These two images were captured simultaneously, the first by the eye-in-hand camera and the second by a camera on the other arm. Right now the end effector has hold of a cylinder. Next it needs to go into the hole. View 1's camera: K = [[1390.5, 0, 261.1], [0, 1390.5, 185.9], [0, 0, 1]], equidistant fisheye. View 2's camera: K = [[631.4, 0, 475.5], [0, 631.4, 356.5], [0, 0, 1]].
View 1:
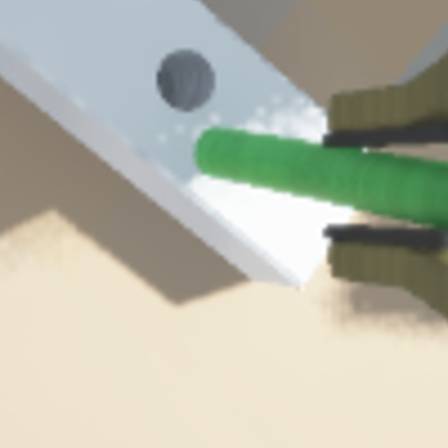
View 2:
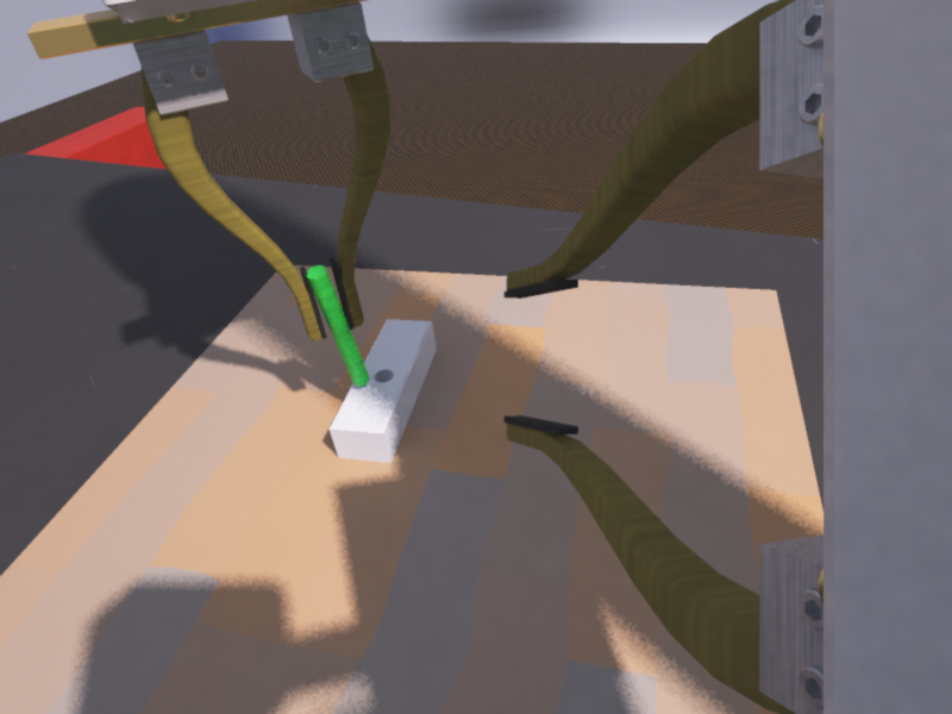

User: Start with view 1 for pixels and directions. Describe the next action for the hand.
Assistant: Swing the cylinder's rear end 7° toward the top of the picture and 5° nearer to the camera, pivoting on its tip. Move the cylinder 9.2 mm toward the top of the picture and 0.8 mm nearer to the camera. Then guide it straight in.
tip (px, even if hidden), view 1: x=202, y=149
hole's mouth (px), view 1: x=186, y=80
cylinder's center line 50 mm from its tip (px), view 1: x=436, y=193
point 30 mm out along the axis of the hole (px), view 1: x=284, y=61
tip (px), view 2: x=363, y=385
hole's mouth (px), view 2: x=383, y=375
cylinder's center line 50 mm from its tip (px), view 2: x=323, y=289
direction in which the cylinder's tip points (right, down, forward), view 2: [0.14, 0.68, 0.72]
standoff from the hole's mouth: 0.5 mm
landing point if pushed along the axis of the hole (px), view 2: x=364, y=386
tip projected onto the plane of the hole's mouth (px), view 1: x=201, y=149
